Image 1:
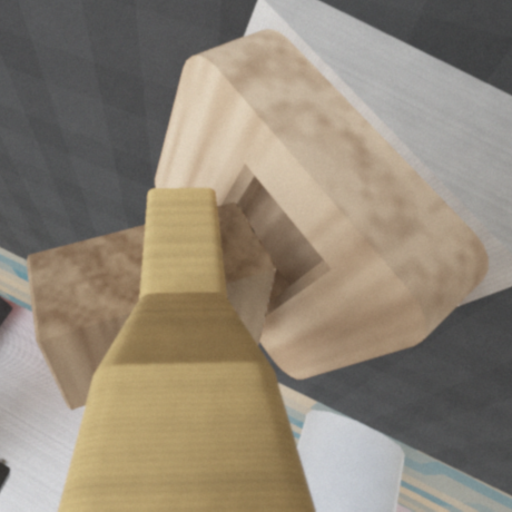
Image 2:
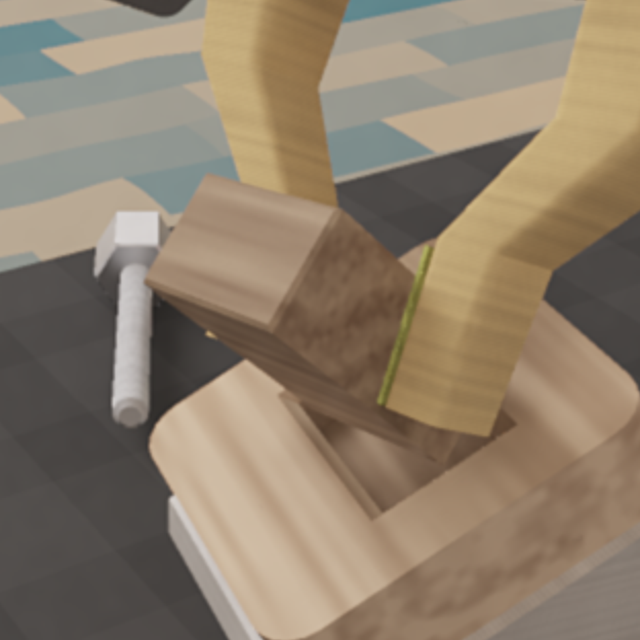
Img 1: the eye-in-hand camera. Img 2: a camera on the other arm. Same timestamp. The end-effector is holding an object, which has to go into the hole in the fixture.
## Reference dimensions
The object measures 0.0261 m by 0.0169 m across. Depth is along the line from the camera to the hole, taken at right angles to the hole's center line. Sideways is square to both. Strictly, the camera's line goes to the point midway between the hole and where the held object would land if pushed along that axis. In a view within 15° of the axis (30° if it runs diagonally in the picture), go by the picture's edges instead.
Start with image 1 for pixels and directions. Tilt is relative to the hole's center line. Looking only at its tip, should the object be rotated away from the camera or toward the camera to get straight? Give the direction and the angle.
Away from the camera, 7°
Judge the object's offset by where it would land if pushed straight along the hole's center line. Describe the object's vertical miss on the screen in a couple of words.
Too far down
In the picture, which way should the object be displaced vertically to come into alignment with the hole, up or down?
Up
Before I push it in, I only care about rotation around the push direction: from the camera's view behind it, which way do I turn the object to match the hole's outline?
Clockwise
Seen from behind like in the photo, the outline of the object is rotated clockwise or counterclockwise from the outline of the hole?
counterclockwise
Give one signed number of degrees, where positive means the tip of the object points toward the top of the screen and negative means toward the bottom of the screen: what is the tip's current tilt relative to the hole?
-16
